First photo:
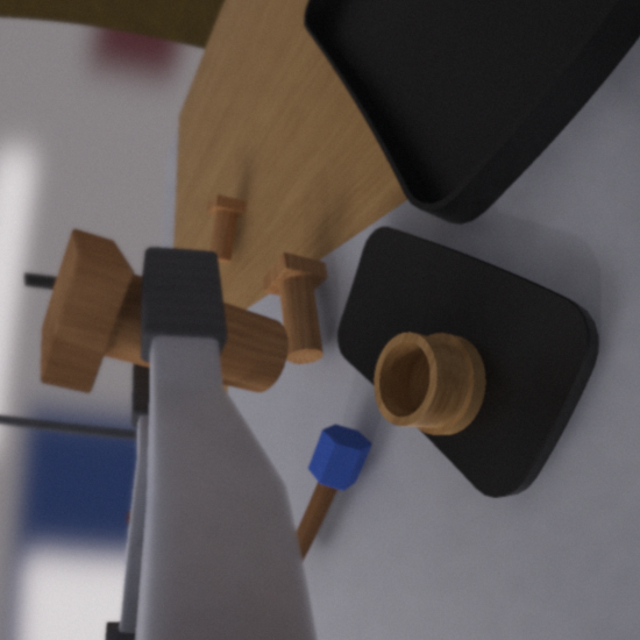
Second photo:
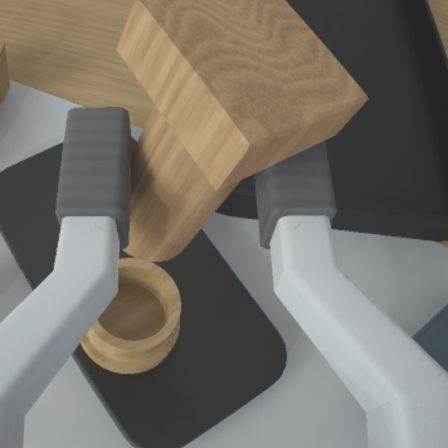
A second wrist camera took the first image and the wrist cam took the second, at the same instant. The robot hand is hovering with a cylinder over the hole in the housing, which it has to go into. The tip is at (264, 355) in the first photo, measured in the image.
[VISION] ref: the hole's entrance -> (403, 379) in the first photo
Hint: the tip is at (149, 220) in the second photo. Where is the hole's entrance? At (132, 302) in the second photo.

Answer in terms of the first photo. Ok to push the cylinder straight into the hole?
Not yet. Swing the cylinder's tail end 6.7° down in the image and 8.9° farther from the camera, pivoting on its tip. Then push it straight in.

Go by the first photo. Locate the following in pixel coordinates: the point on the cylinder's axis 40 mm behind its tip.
(103, 310)

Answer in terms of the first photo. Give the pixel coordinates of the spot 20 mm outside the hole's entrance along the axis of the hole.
(350, 371)

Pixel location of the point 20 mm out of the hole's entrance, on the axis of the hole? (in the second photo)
(138, 275)

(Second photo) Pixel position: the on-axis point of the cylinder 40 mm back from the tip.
(230, 94)

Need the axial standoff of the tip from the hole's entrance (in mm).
45.6 mm

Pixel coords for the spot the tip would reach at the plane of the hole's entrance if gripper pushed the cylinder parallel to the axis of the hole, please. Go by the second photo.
(132, 297)

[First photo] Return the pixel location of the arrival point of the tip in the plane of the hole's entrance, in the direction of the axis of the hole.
(401, 374)

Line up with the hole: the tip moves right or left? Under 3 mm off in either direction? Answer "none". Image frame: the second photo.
none
